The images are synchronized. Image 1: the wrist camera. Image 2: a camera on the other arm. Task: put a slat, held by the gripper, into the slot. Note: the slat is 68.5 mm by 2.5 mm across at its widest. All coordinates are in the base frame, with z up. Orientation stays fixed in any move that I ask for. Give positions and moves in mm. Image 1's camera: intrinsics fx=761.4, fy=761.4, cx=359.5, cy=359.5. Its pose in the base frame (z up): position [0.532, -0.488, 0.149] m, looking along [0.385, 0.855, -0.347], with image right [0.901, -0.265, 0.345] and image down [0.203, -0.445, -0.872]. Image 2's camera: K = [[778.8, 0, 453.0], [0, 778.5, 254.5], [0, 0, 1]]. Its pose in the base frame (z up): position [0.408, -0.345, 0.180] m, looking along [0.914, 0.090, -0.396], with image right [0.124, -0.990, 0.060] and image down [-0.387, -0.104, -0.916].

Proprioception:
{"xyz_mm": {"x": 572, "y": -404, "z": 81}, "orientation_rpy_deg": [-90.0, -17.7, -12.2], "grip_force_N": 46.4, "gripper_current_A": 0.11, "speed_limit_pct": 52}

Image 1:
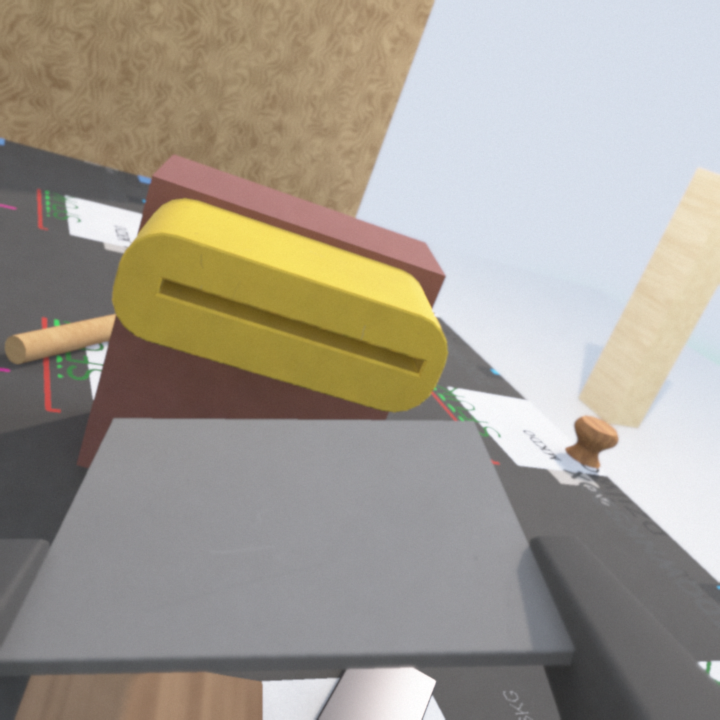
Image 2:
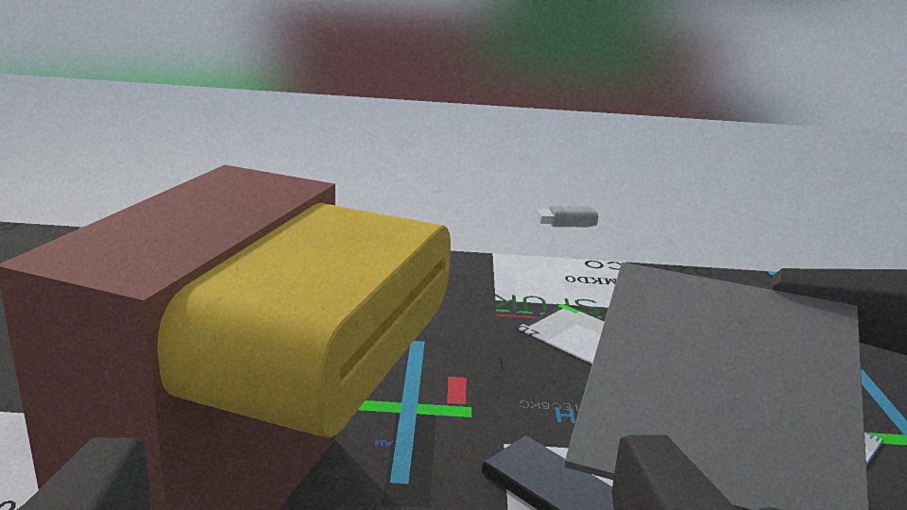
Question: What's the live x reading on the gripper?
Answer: 572 mm
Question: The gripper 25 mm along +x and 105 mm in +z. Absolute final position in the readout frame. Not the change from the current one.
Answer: {"x": 597, "y": -404, "z": 186}
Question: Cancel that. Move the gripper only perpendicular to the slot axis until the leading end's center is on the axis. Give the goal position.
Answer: {"x": 572, "y": -404, "z": 81}
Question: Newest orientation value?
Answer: [-90.0, -17.7, -12.2]
